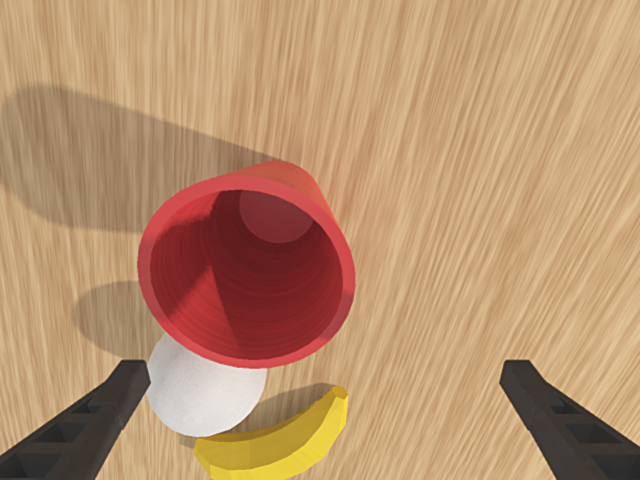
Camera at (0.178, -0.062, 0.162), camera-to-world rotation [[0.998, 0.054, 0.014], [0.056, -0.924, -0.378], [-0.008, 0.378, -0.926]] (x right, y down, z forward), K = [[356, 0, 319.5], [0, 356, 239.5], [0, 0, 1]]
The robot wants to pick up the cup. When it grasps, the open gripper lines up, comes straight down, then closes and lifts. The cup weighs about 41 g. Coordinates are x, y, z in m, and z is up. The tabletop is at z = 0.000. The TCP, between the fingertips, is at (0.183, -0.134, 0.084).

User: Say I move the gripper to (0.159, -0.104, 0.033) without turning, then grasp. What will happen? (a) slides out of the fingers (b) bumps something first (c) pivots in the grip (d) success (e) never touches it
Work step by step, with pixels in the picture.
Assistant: Open fingertips: (135, 210) and (394, 209)
Their height above the table: 0.033 m
Way in: clear.
The fingers overlap it by 0.043 m from their tips.
Width at the pads: 0.057 m
Once gripped, the pads press on it about 10° from head-on.
Weight: about 41 g
Center of mass: (267, 233), 0.008 m horizontally from the middle of where it's gripped
The pads can hold that.
Answer: d

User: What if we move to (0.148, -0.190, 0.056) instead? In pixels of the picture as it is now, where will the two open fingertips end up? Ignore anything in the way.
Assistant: (110, 424) and (351, 424)

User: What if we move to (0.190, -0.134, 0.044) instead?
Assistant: (212, 298) and (469, 297)
